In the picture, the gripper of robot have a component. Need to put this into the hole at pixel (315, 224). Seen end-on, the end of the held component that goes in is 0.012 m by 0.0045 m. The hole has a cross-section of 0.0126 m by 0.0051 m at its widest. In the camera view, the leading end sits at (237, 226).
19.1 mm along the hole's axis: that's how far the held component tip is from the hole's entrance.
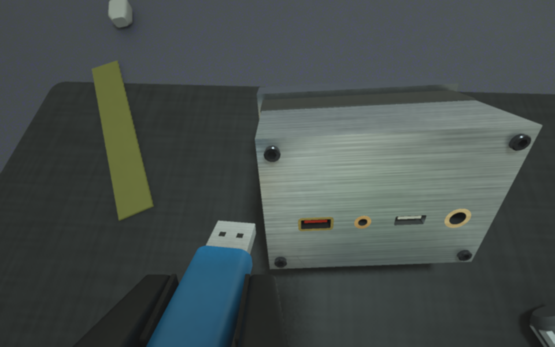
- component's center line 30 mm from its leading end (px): (198, 325)
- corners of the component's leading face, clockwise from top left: (217, 220), (255, 223), (256, 233), (219, 230)
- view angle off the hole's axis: 43°
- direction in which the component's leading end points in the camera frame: [0.12, -0.52, 0.85]
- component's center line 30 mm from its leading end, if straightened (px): (215, 326)
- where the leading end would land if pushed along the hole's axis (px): (244, 192)
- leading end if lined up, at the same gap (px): (322, 261)

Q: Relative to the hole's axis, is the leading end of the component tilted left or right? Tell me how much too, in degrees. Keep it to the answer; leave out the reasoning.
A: right, 7°

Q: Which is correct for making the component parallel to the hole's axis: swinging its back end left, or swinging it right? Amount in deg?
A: right, 7°

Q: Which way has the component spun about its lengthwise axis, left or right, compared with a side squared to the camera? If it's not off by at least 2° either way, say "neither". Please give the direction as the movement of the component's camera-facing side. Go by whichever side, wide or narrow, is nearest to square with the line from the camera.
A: left

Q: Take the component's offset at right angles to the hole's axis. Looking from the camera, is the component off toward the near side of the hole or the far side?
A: Near side
